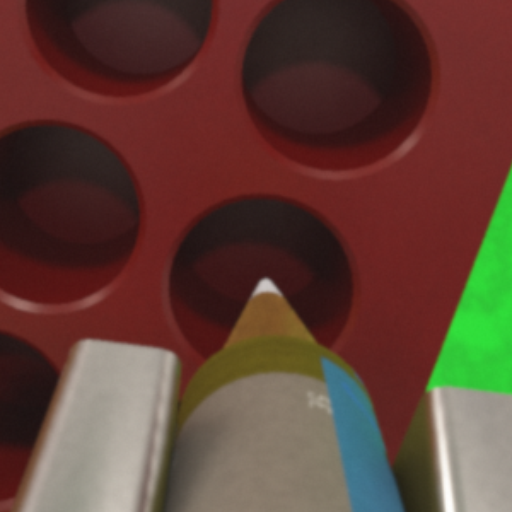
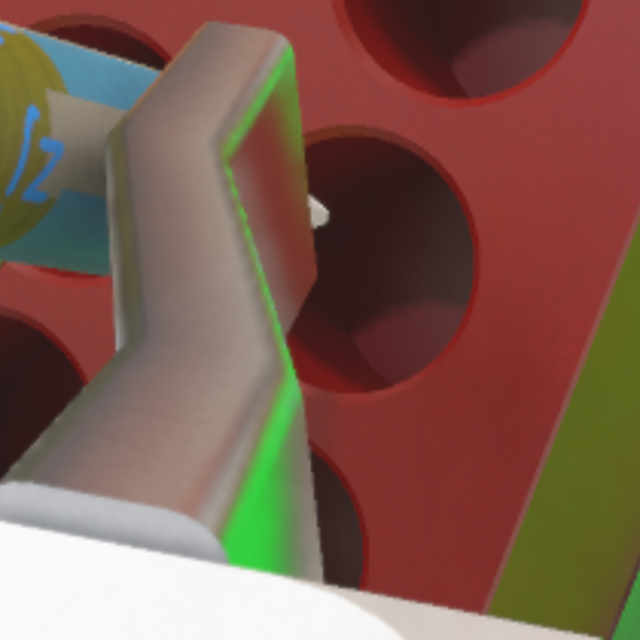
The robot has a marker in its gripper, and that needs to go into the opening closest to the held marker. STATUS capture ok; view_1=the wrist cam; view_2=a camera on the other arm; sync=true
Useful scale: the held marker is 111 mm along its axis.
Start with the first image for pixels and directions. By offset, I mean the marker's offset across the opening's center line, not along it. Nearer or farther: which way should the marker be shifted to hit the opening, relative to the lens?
Farther
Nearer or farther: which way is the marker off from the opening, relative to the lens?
Nearer
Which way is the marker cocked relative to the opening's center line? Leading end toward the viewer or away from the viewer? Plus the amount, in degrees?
0°
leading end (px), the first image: (265, 285)
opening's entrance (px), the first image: (260, 291)
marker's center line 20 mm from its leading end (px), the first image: (270, 352)
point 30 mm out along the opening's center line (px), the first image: (266, 392)
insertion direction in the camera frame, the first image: [0.05, -0.10, 0.99]
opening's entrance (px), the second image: (348, 264)
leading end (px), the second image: (319, 215)
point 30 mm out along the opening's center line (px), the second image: (221, 239)
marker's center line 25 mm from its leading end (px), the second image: (208, 190)
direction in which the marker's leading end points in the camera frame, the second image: [0.22, -0.06, 0.97]
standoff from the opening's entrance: 8.9 mm
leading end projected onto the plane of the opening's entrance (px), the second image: (354, 224)
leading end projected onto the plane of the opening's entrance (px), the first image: (264, 263)
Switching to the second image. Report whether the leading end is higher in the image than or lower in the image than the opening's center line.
higher
